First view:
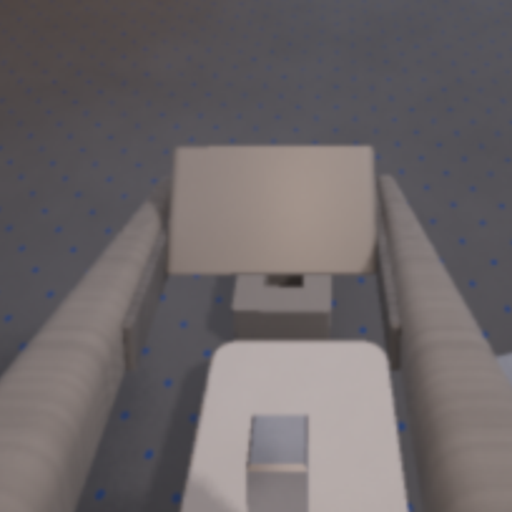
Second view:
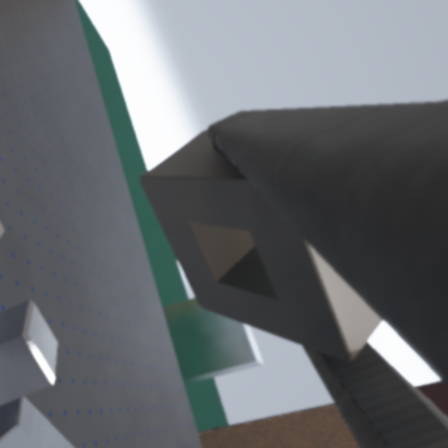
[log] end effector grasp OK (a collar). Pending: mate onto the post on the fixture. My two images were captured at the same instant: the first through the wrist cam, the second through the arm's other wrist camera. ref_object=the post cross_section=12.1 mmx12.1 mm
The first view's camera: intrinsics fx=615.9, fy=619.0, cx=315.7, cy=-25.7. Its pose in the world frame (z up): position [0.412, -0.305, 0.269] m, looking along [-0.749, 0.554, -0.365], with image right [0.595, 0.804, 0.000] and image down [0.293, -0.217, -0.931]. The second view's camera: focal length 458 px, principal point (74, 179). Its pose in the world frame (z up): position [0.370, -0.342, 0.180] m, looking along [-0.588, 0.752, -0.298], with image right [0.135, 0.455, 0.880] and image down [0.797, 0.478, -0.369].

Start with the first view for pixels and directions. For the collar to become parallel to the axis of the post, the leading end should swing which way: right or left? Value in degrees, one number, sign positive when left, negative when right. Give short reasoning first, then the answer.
Leading end at (276, 265)
20 mm back along its center line: (278, 156)
If it were straight, that would be at (275, 169)
The difference has a component of 3.9 px right
At about 5.17 px/mm, that's 3.9 / 5.17 = 0.8 mm
Its tail end leans asin(0.8 / 20) = 2° that way, so its leading end points left
Final answer: -2

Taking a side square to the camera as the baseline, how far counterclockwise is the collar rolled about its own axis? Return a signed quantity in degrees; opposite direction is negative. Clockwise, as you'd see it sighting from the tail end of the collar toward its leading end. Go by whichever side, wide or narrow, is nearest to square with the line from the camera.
-3

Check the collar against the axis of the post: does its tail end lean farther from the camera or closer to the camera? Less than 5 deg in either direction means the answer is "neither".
Farther
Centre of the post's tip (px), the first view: (278, 438)
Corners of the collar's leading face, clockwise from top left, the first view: (162, 275), (200, 258), (363, 258), (378, 274)
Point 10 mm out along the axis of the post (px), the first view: (277, 397)
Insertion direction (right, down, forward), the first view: [0.00, 0.98, 0.21]
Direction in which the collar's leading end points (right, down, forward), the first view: [0.00, 0.94, -0.35]
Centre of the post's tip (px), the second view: (43, 338)
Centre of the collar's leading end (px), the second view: (231, 258)
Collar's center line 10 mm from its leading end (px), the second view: (263, 229)
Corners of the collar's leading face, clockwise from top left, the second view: (135, 176), (281, 179), (354, 366), (199, 308)
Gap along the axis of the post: 39.4 mm
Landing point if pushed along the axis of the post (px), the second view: (44, 337)
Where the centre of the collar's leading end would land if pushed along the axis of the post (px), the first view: (279, 435)
